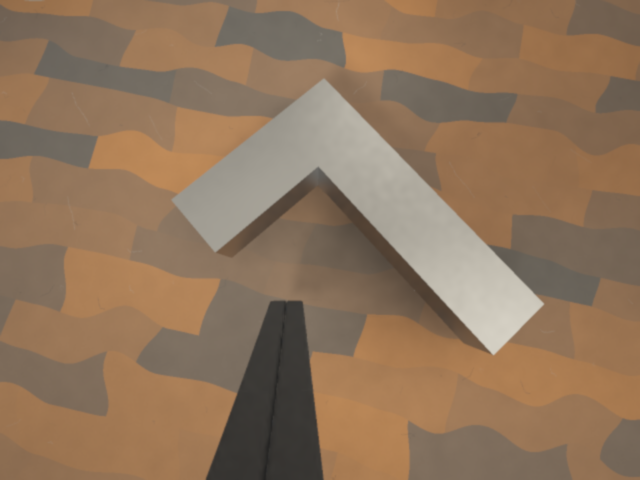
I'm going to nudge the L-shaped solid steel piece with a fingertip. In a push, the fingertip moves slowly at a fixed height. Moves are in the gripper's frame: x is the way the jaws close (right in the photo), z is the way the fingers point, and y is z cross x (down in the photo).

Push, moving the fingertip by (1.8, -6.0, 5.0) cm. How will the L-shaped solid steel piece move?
It slides, and turns clockwise by about 30° (seen from above).

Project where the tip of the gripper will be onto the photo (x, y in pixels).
(336, 99)

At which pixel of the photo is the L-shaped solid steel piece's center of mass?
(352, 207)

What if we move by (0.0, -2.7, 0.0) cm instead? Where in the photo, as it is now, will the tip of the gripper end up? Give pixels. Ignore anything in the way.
(282, 243)
